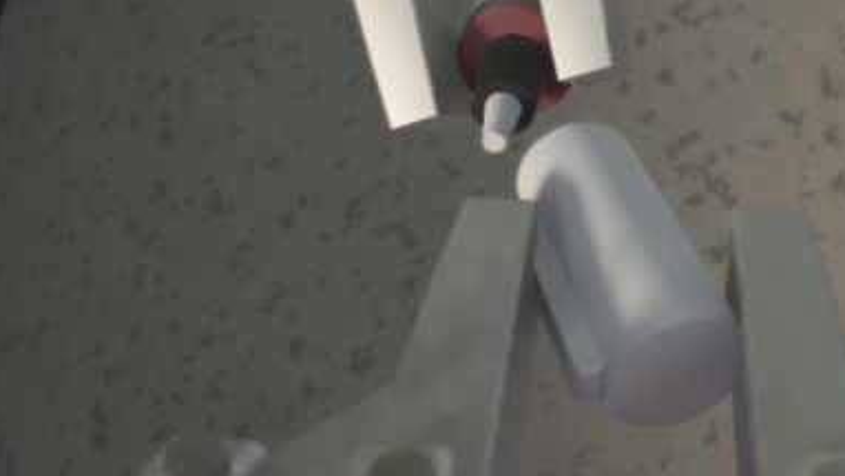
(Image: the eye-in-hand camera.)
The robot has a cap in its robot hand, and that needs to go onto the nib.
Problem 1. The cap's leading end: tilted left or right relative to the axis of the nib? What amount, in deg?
Left, 21 degrees
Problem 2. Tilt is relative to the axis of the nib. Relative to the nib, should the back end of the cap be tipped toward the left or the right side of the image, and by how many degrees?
Toward the left side, 21 degrees
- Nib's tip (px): [493, 142]
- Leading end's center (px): [575, 172]
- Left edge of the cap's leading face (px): [517, 173]
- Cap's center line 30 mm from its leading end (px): [677, 369]
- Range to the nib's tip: 10.2 cm
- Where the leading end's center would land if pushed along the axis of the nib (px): [577, 157]
